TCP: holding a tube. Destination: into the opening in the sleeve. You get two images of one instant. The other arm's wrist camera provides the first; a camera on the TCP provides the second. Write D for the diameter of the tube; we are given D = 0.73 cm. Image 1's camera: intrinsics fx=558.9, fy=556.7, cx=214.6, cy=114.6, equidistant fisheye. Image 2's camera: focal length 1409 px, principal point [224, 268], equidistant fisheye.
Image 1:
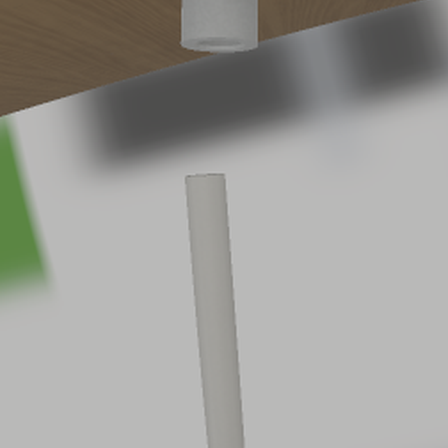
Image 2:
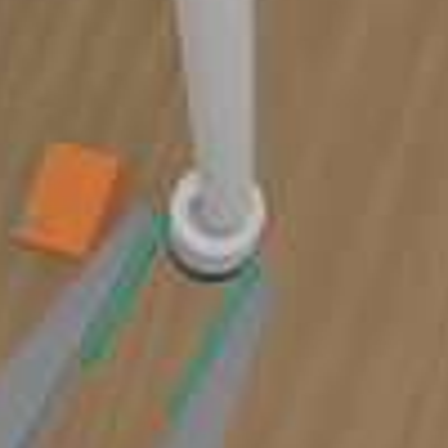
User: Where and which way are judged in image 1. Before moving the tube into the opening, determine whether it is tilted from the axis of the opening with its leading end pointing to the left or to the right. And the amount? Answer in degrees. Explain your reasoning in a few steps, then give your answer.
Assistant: Leading end at [204, 174]
50 mm back along its center line: [224, 423]
If it were straight, that would be at [201, 425]
The difference has a component of 22.7 px to the right
At about 5.12 px/mm, that's 22.7 / 5.12 = 4.4 mm
Its back end leans asin(4.4 / 50) = 5° that way, so its leading end points to the left
Final answer: left, 5°
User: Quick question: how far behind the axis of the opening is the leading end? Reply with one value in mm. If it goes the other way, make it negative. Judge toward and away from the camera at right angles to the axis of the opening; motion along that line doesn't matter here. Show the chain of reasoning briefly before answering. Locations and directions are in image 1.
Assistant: Image 1: leading end at [204, 174], opening at [219, 45]
Image 2: leading end at [227, 202], opening at [217, 209]
Let g be the gap along the axis, d the offset away from image 1's camera, and s the offset to the right in image 1
s ≈ -2.3 mm
In image 1 it looks 23.5 mm out along the axis: 0.98 g + 0.19 d = 23.5
In image 2 it looks 1.3 mm out along the axis: 0.24 g + 0.94 d + 0.25 s = 1.3
Solving: g = 24.8 mm, d = -4.3 mm
Final answer: -4.3
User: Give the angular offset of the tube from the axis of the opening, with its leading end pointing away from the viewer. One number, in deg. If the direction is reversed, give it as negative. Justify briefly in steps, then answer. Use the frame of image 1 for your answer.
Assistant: If it were straight, the tube would be seen about 92° from end-on
It's seen about 93° from end-on
Its back end leans 93 - 92 = 1° away from the viewer, so its leading end points toward the viewer
Final answer: -1
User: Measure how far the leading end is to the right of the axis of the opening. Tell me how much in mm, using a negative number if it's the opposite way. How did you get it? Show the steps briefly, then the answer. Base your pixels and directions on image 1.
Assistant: Leading end at [204, 174], opening at [219, 45]
Gap along the axis ≈ 24.8 mm
Pushed straight in, it lands at [207, 40]
Its miss has a component of 12.4 px to the left
Scale that way ≈ 5.3 px/mm
Offset = 12.4 / 5.3 = 2.3 mm
Final answer: -2.3
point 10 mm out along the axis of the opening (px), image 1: [218, 96]
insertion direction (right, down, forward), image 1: [0.02, -1.00, 0.07]
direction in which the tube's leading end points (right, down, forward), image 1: [-0.07, -1.00, 0.06]
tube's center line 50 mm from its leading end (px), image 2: [218, 67]
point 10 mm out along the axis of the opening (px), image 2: [221, 193]
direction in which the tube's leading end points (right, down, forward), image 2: [0.02, 0.24, 0.97]
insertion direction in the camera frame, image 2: [-0.06, 0.20, 0.98]
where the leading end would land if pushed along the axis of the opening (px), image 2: [217, 240]
